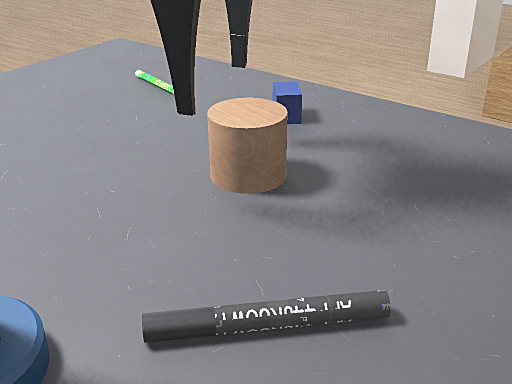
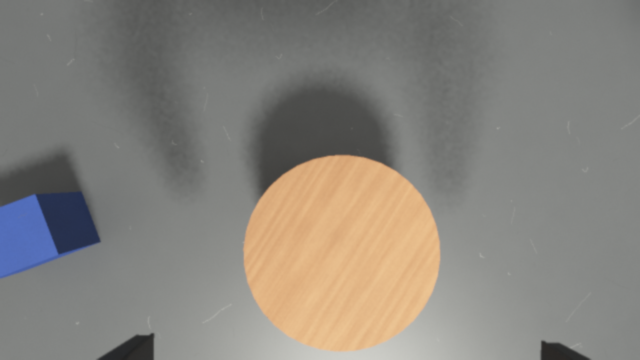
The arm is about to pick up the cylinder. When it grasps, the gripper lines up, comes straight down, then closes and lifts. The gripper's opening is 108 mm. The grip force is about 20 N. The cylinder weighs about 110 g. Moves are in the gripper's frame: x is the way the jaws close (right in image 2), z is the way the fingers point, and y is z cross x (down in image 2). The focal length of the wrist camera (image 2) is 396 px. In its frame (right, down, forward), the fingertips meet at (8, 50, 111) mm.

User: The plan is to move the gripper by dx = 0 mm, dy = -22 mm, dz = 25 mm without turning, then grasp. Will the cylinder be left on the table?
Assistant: No.

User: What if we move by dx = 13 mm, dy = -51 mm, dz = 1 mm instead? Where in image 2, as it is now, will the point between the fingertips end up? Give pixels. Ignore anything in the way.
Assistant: (398, 178)
